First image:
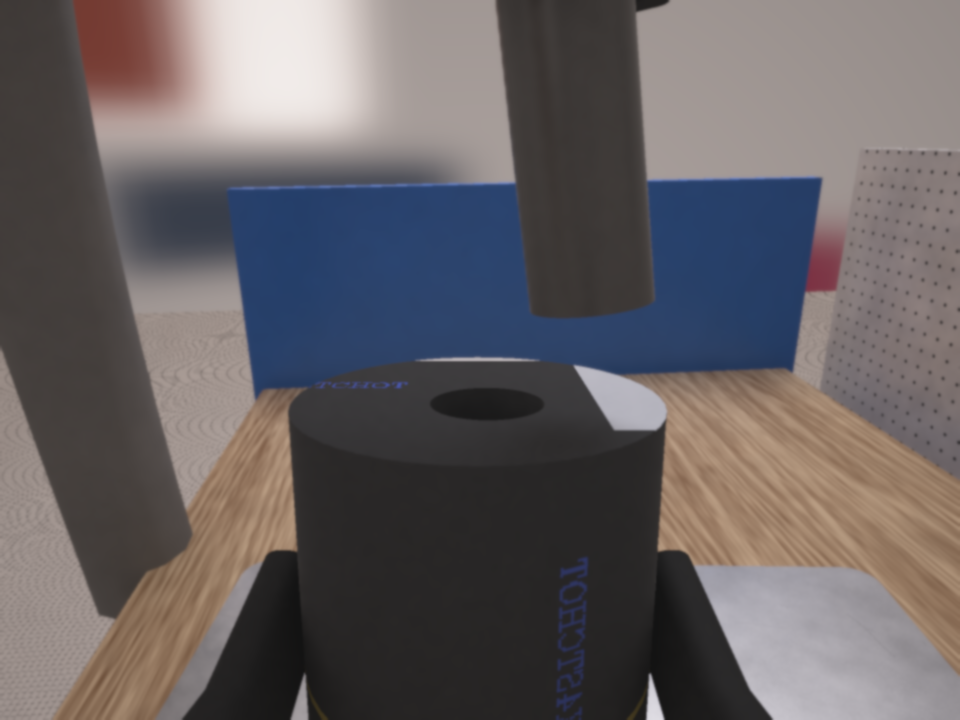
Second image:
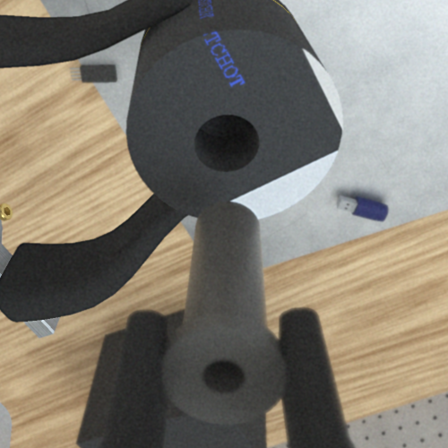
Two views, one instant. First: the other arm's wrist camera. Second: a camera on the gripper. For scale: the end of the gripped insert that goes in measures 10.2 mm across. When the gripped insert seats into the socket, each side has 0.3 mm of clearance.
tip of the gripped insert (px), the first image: [591, 304]
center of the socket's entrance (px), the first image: [487, 402]
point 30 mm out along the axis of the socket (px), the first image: [488, 59]
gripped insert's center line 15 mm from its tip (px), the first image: [574, 114]
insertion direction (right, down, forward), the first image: [0.00, 0.98, 0.22]
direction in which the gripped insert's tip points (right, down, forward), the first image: [0.13, 0.96, 0.24]
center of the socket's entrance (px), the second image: [226, 143]
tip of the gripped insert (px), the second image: [227, 230]
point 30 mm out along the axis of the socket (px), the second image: [244, 265]
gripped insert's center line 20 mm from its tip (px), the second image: [225, 314]
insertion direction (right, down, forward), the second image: [-0.04, -0.46, 0.89]
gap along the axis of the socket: 10.0 mm
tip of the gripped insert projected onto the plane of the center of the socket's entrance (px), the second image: [223, 194]
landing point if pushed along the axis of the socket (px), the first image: [586, 419]
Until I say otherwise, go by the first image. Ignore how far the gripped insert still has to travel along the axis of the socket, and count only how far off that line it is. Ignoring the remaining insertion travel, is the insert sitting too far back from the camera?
No.
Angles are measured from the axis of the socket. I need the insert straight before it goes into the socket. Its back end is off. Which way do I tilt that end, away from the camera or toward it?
Away from the camera.
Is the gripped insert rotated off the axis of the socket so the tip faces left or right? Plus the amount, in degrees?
right, 7°
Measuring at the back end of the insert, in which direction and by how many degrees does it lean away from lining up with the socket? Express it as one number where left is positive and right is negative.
+7°
